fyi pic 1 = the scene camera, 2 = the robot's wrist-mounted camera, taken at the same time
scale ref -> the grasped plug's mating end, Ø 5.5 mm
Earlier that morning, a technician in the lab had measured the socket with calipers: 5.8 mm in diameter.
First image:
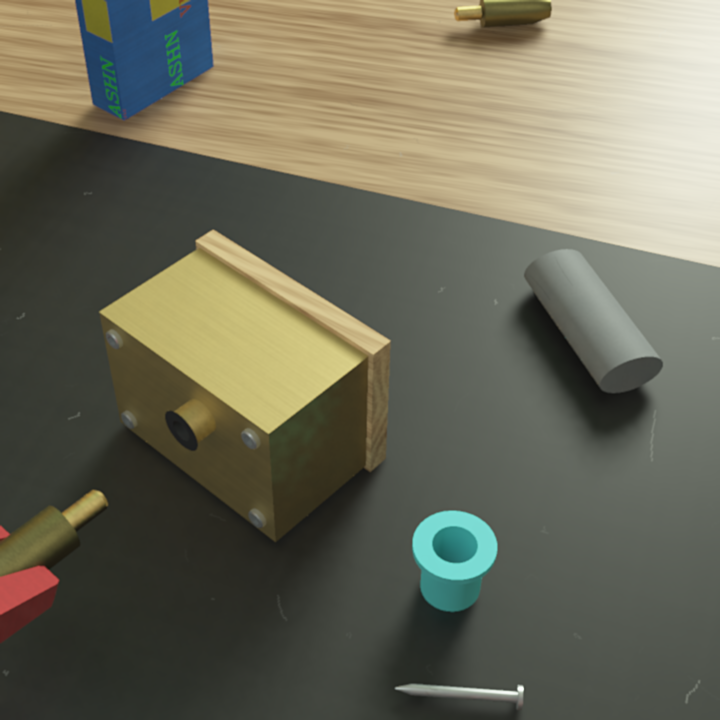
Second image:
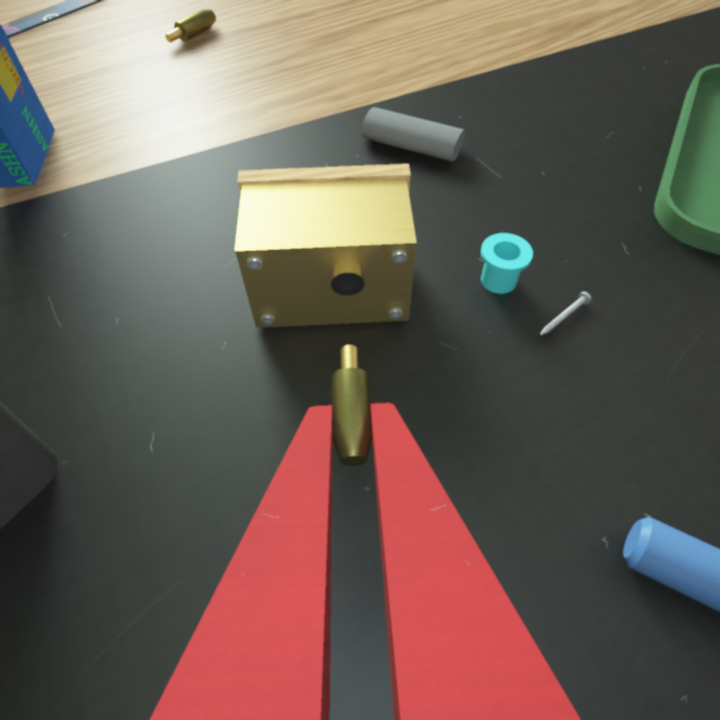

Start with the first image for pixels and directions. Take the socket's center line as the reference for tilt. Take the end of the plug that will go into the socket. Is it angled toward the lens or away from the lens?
Toward the lens
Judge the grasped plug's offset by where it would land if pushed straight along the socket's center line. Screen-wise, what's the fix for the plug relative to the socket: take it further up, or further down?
Take it further up on the screen.
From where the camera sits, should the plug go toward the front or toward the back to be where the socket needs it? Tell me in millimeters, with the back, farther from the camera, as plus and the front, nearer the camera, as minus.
-3 mm
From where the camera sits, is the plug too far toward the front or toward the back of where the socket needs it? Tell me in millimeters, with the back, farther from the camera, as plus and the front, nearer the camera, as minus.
+3 mm
